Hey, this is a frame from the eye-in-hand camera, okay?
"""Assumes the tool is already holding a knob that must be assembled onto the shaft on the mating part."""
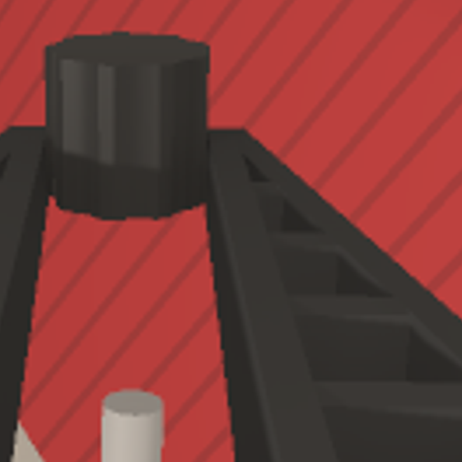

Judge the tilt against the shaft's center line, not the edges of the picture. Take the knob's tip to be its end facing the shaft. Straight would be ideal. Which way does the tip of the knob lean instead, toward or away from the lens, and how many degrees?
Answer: Away from the lens, 3°
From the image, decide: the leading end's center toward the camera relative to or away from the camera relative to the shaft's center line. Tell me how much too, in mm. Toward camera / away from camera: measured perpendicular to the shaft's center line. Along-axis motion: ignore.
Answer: away, 4.8 mm
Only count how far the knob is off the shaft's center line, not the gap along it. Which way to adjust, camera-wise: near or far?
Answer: Near.
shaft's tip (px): (133, 402)
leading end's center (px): (127, 195)
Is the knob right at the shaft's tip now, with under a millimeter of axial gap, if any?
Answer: no
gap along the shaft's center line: 24.5 mm
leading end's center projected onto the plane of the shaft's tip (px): (121, 386)
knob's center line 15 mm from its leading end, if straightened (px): (130, 71)
